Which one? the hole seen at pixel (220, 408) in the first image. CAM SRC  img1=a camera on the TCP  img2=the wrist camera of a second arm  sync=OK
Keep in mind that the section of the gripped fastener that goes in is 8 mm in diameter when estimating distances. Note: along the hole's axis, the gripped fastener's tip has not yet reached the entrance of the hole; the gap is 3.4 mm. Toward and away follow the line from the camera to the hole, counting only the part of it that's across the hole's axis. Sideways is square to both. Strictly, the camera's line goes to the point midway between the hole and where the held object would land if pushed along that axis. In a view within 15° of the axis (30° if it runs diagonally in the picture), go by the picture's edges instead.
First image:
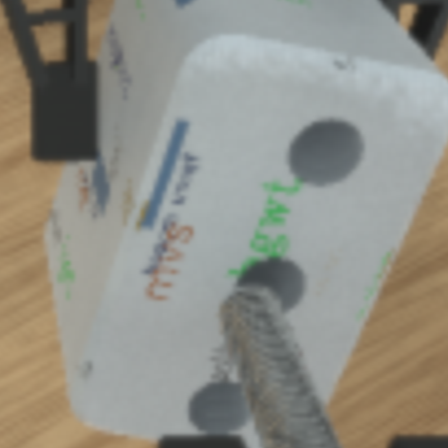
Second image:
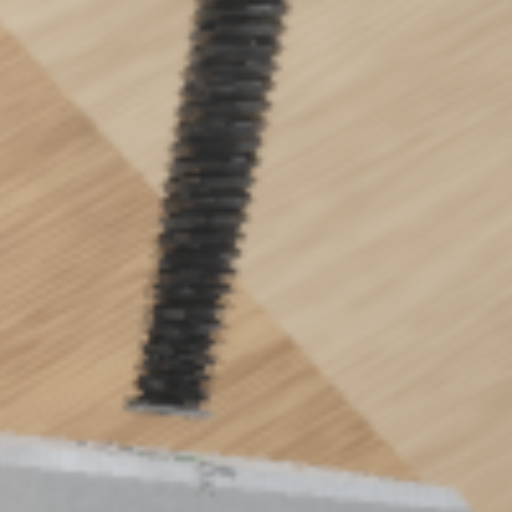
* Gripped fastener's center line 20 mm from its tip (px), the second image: (209, 182)
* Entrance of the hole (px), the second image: (102, 444)
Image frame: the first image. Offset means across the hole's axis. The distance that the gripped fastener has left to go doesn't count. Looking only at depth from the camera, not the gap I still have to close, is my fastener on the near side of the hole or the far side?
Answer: It's on the near side.
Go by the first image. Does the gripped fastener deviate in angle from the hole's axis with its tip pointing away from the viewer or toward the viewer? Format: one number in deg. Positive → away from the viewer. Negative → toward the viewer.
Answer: 0
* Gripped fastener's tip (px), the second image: (166, 415)
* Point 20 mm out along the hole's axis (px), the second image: (138, 237)
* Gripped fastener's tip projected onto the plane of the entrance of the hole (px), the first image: (243, 298)
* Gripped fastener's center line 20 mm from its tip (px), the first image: (280, 392)
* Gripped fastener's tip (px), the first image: (248, 310)
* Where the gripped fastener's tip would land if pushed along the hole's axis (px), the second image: (159, 452)
